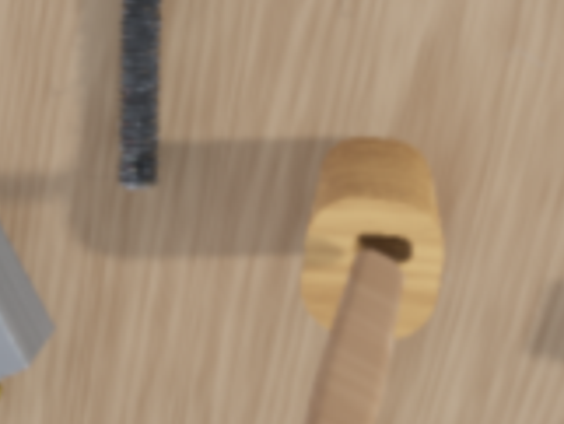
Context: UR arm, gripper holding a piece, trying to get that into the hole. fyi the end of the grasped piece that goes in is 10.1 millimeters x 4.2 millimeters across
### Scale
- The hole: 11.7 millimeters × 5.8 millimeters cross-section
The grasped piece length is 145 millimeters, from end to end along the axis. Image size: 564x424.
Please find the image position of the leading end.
[381, 261]

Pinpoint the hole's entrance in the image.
[383, 248]

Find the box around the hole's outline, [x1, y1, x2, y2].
[352, 232, 413, 264]

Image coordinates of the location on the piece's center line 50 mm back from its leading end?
[348, 384]

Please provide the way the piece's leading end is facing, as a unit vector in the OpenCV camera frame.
[0.17, -0.31, 0.94]

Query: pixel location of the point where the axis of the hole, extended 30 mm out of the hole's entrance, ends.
[383, 307]

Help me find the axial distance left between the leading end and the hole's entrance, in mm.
7.9 mm

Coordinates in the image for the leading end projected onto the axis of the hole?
[383, 262]

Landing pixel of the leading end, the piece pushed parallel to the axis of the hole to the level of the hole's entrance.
[381, 248]

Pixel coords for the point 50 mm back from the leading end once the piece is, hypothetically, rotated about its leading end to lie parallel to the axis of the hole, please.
[380, 380]

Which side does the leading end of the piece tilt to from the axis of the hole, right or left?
Right

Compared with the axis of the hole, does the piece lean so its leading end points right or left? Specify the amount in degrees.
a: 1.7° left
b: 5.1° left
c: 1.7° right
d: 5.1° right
d

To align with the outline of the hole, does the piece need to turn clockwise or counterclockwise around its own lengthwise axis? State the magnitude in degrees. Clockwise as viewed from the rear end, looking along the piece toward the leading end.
Counterclockwise, 22.1°

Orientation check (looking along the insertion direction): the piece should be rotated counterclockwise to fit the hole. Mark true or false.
True
